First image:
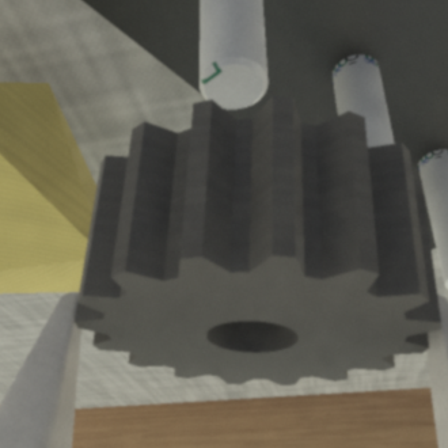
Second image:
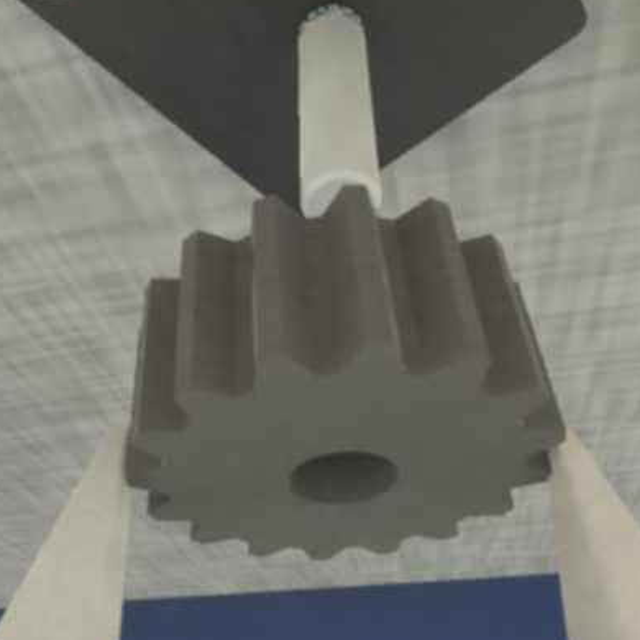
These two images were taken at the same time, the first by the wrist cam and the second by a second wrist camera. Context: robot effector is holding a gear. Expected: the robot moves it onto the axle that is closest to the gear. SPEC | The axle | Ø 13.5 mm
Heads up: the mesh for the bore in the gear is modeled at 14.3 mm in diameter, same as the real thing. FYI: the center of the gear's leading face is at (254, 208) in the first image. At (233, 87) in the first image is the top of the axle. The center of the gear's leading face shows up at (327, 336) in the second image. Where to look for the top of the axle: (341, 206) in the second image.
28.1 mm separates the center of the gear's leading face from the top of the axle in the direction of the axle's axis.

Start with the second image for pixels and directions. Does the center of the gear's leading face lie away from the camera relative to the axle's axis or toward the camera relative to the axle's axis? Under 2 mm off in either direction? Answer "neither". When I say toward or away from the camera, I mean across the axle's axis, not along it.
neither

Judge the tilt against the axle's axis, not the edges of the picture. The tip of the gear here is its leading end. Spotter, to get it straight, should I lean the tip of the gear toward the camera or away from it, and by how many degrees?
Toward the camera, 2°

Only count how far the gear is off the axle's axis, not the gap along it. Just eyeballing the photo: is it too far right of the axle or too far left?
It's too far left.

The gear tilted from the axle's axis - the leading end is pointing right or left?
Left

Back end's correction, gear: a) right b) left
b
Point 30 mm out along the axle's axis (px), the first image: (236, 214)
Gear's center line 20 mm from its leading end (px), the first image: (252, 315)
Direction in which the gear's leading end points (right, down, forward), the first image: [0.06, -0.89, 0.45]
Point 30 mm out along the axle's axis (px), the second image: (349, 349)
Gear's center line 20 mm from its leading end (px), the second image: (340, 454)
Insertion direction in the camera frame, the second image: [0.01, -0.84, 0.54]
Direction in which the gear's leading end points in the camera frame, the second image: [-0.04, -0.82, 0.57]
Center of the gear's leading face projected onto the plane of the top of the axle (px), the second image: (322, 202)
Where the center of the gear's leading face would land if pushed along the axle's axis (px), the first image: (249, 90)
